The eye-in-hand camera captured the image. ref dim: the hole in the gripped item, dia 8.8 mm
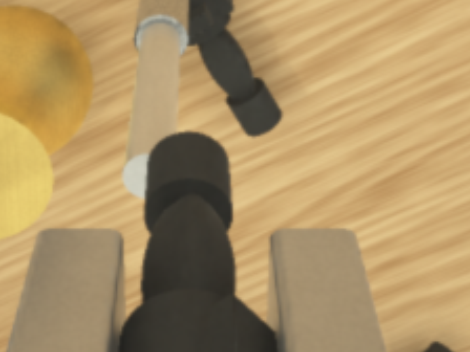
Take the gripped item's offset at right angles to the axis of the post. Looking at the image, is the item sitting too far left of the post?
No

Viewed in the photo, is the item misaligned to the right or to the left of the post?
Right

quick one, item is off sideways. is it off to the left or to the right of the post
to the right

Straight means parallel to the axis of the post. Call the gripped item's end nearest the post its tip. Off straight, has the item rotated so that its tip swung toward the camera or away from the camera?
Toward the camera

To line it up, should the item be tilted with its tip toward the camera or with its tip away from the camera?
Tilt it 2° with its tip away from the camera.

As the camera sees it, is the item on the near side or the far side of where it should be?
the near side
